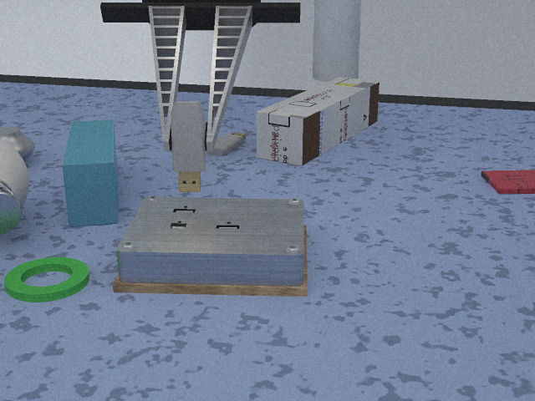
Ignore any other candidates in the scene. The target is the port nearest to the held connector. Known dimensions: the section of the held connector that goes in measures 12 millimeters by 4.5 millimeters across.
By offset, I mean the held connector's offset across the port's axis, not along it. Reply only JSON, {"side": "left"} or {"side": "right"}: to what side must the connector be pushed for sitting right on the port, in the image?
{"side": "left"}

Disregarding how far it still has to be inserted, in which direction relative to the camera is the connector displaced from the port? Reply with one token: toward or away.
away

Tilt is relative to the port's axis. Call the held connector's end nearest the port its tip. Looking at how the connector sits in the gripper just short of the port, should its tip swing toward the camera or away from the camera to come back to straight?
Its tip should swing 10° away from the camera.

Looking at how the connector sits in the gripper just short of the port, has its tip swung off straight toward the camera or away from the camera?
Its tip has swung 10° toward the camera.

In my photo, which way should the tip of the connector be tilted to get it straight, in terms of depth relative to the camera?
Away from the camera
